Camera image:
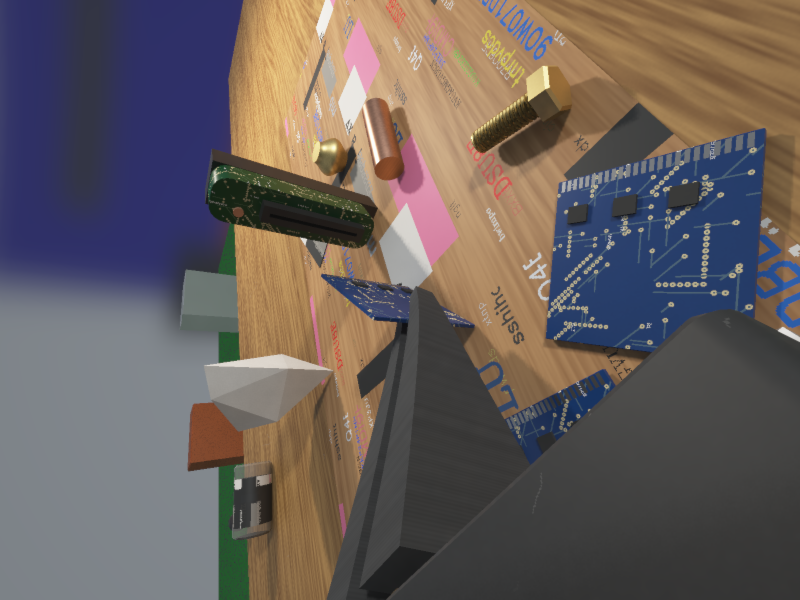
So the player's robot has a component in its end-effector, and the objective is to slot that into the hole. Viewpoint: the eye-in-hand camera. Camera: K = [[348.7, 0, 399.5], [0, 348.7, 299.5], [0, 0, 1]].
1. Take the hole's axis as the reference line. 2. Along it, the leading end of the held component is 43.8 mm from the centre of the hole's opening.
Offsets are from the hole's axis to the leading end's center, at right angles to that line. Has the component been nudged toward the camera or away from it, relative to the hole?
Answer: Away from it
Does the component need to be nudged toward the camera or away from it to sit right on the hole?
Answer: Toward it
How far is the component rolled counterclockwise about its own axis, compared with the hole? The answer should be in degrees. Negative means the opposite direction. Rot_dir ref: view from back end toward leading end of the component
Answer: 0
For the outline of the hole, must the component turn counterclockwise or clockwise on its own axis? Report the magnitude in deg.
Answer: 0°
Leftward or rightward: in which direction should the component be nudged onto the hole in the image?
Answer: Leftward
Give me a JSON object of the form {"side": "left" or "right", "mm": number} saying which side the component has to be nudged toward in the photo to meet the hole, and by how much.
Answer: {"side": "left", "mm": 10.5}
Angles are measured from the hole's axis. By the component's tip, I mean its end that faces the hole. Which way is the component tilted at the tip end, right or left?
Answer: Left
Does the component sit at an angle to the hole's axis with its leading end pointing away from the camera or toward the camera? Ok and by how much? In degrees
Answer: Away, 14°
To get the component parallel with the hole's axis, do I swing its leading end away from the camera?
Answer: No
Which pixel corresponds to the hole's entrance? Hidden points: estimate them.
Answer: (316, 226)
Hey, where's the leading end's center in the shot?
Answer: (367, 281)
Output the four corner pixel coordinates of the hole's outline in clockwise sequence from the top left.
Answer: (270, 213), (357, 233), (355, 236), (269, 217)
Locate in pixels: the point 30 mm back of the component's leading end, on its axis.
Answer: (397, 301)
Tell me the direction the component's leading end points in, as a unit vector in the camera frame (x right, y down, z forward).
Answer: [-0.52, -0.33, 0.79]
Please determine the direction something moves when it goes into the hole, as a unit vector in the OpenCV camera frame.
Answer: [-0.39, -0.62, 0.68]
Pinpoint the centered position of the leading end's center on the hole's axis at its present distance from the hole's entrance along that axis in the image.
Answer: (337, 270)
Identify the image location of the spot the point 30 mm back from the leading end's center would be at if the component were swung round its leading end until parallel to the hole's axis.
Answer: (389, 321)
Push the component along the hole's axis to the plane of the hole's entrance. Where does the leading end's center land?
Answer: (343, 238)
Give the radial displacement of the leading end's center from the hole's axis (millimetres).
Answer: 18.6 mm
